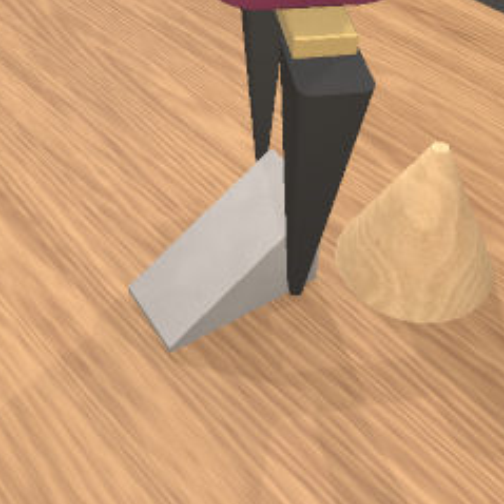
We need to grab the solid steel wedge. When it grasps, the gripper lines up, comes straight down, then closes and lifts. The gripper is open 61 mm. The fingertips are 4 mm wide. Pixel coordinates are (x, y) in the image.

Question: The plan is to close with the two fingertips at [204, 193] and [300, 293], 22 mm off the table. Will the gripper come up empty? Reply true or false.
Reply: false
